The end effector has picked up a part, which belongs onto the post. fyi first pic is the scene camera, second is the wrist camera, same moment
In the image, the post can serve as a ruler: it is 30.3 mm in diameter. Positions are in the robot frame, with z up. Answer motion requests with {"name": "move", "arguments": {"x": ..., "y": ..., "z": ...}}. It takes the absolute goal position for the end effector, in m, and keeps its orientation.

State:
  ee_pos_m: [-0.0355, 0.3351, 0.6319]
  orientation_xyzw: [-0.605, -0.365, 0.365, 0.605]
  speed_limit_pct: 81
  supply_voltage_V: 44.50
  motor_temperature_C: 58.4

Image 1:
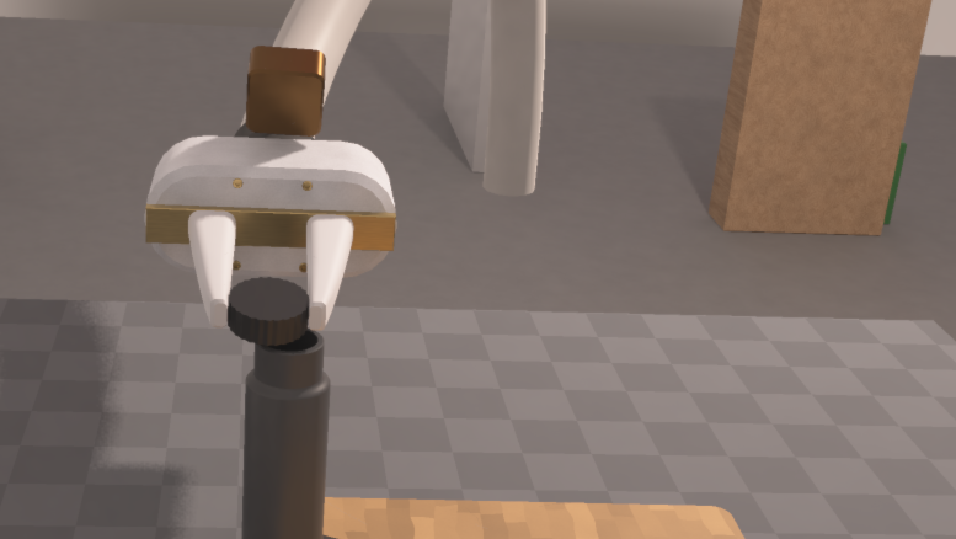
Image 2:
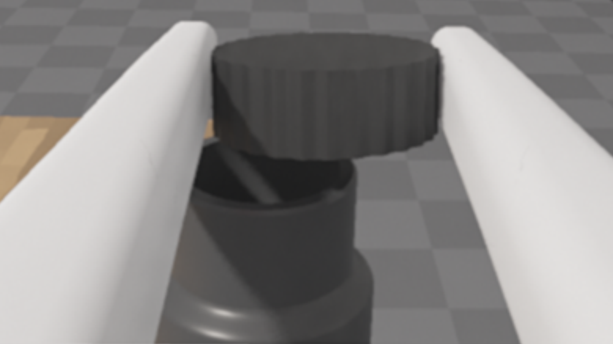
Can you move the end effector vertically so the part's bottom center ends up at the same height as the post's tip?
{"name": "move", "arguments": {"x": -0.0355, "y": 0.3351, "z": 0.6249}}
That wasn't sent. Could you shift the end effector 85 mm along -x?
{"name": "move", "arguments": {"x": -0.1205, "y": 0.3351, "z": 0.6319}}
